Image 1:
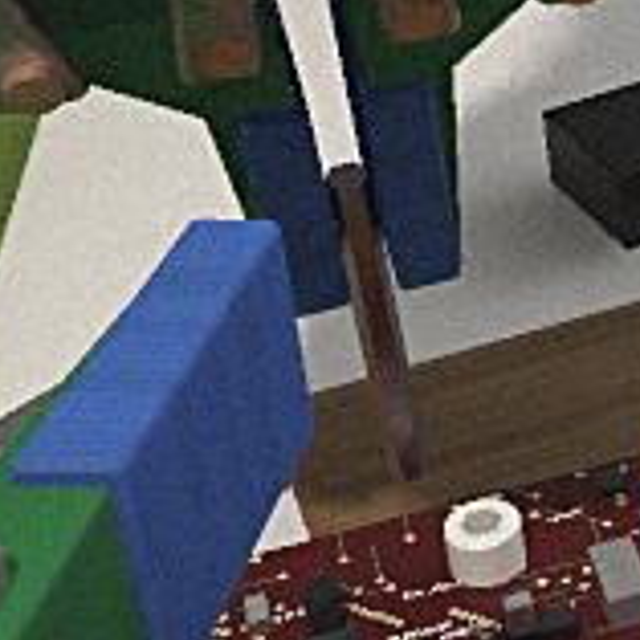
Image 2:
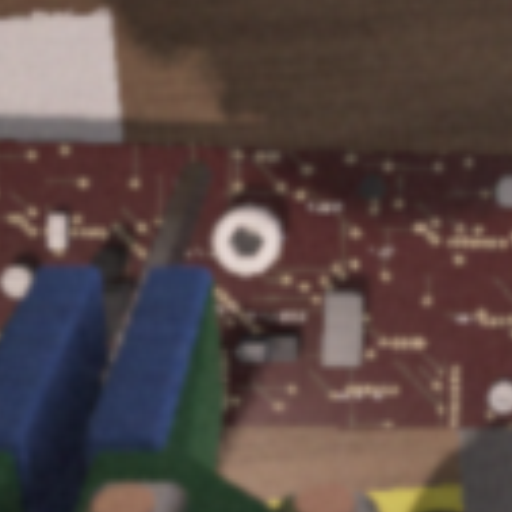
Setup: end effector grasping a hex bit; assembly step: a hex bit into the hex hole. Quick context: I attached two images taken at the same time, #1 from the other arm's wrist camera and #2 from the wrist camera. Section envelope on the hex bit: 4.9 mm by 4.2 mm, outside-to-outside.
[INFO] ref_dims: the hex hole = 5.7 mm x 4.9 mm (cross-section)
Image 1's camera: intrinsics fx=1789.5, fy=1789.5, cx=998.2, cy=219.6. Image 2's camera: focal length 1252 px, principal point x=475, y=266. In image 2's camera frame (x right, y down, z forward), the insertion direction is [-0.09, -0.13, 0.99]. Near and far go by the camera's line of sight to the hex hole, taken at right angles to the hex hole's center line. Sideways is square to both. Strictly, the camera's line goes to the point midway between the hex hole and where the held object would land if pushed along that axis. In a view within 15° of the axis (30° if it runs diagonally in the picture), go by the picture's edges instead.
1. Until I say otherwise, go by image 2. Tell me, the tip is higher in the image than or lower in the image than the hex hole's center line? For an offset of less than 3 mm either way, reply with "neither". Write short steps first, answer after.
Tip at x=196, y=173, hex hole at x=246, y=242
Gap along the axis ≈ 3.6 mm
Pushed straight in, it lands at x=199, y=171
Its miss has a component of 70.5 px toward the top of the picture
Scale that way ≈ 6.79 px/mm
Offset = 70.5 / 6.79 = 10.4 mm
Answer: higher
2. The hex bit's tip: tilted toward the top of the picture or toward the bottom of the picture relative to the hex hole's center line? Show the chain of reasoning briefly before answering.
Tip at x=196, y=173
20 mm back along its center line: x=174, y=234
If it were straight, that would be at x=176, y=181
The difference has a component of 53.9 px toward the bottom of the picture
At about 7.77 px/mm, that's 53.9 / 7.77 = 6.9 mm
Its rear end leans asin(6.9 / 20) = 20° that way, so its tip points toward the top of the picture
Answer: up
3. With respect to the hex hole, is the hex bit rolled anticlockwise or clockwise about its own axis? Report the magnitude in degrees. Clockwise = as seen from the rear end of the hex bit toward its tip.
Unclear from this view: somewhere between 23° clockwise and 6° anticlockwise. I'd look again from closer, or from another side.
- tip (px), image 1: x=409, y=467
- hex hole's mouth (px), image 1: x=481, y=522
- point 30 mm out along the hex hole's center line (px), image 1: x=447, y=333
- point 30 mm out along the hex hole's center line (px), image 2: x=224, y=268
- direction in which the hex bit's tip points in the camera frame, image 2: [-0.05, -0.46, 0.88]
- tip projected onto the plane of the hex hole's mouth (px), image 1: x=413, y=488
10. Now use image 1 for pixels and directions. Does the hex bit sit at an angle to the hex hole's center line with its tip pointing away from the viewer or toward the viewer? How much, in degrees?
20° away
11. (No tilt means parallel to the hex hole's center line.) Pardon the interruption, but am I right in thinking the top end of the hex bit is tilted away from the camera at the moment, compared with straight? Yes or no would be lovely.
No
